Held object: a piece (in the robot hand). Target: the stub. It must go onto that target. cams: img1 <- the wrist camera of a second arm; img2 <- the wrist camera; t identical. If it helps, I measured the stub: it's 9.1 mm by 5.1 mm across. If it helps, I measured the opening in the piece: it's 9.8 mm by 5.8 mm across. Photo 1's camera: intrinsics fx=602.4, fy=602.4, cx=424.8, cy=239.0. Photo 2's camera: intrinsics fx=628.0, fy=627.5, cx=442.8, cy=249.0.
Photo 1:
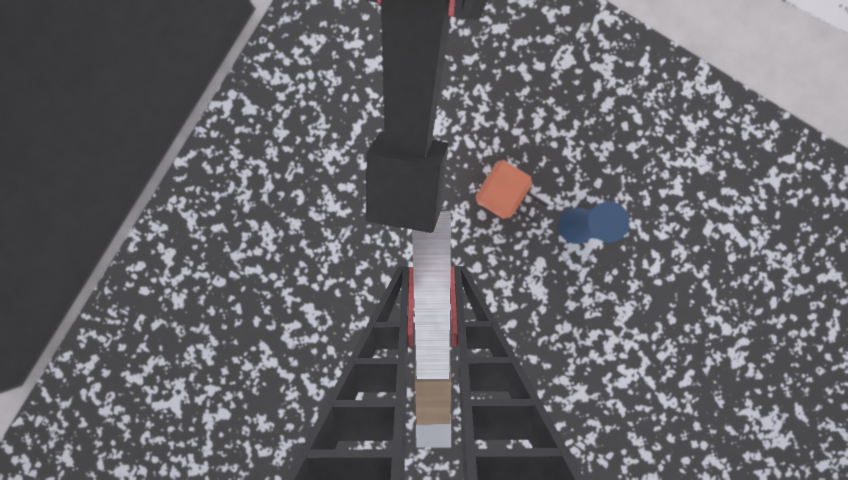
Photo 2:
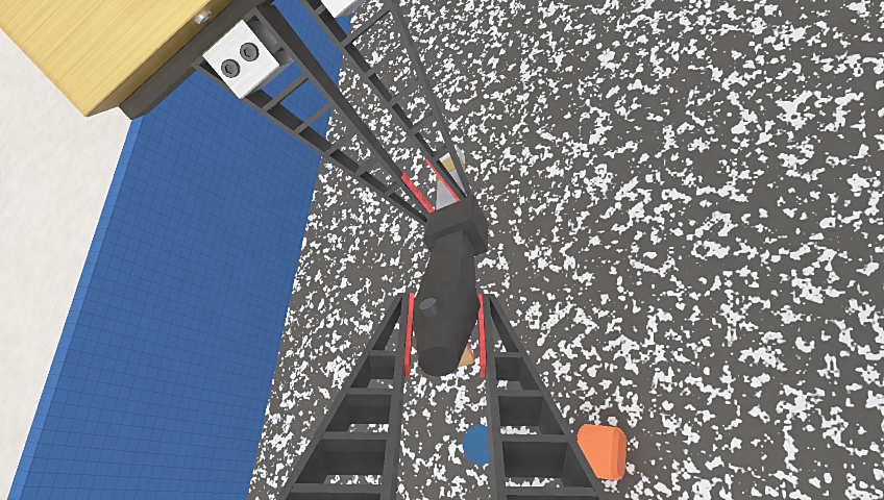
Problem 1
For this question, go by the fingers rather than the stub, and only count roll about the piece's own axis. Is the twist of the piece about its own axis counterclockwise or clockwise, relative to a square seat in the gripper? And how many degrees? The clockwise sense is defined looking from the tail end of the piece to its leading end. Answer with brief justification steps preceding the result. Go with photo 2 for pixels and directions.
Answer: Across its leading end, its midline runs from [436, 228] to [481, 210]
Square in the fingers, that would run from [433, 218] to [484, 220]
So it's rolled about 26° counterclockwise
So: Counterclockwise, 26°
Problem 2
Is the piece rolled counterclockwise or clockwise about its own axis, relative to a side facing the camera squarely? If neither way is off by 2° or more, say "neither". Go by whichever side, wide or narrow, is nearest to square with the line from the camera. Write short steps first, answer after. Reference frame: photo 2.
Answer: Across its leading end, its midline runs from [436, 228] to [481, 210]
Square to the camera, that would run from [434, 215] to [483, 222]
So it's rolled about 33° counterclockwise
So: Counterclockwise
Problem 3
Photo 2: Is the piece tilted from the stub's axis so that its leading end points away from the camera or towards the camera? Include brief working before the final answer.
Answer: If it were straight, the piece would be seen about 23° from end-on
It's seen about 26° from end-on
Its tail end leans 26 - 23 = 3° away from the camera, so its leading end points towards the camera
So: Towards
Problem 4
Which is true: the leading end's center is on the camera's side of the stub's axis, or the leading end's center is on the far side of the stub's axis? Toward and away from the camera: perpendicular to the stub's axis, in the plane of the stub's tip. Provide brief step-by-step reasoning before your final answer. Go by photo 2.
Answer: Photo 2: leading end at [459, 219], stub at [450, 234]
Photo 1: leading end at [404, 214], stub at [431, 217]
Let g be the gap along the axis, d the offset away from photo 2's camera, and s the offset to the right in photo 2
s ≈ 2.7 mm
In photo 2 it looks -4.8 mm out along the axis: 0.41 g + 0.91 d - 0.01 s = -4.8
In photo 1 it looks 0.6 mm out along the axis: 0.84 g + 0.44 d + 0.31 s = 0.6
Solving: g = 3.2 mm, d = -6.7 mm
So: Camera's side
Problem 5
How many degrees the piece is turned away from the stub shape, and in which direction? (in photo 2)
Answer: 11° clockwise
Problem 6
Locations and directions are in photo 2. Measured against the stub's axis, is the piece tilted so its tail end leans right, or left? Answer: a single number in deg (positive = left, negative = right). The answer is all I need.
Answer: 4
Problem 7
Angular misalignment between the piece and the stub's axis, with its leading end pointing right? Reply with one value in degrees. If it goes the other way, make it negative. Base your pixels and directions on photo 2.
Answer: 4
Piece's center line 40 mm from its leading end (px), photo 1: [416, 36]
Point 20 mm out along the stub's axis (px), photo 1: [430, 139]
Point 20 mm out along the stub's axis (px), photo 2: [450, 263]
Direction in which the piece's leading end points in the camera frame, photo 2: [0.08, -0.48, 0.87]
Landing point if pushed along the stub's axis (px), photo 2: [458, 215]
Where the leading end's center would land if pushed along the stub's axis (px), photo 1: [404, 226]
